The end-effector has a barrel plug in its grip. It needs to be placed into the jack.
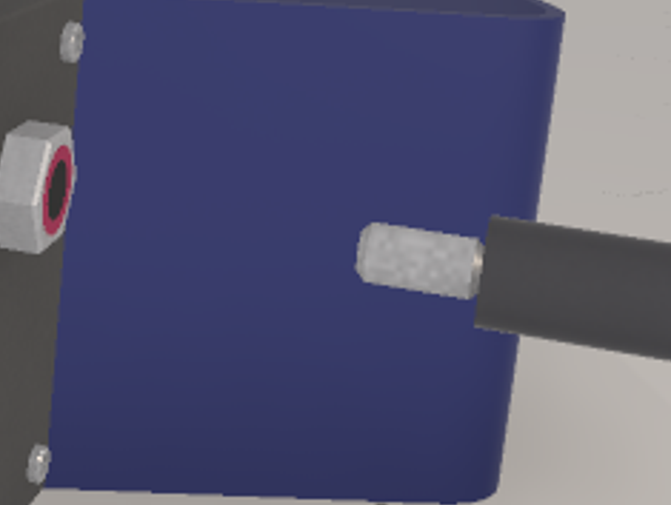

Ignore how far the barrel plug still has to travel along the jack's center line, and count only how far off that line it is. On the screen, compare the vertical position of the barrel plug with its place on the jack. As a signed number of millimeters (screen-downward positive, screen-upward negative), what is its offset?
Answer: +1 mm
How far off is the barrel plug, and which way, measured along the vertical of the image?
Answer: 1 mm toward the bottom
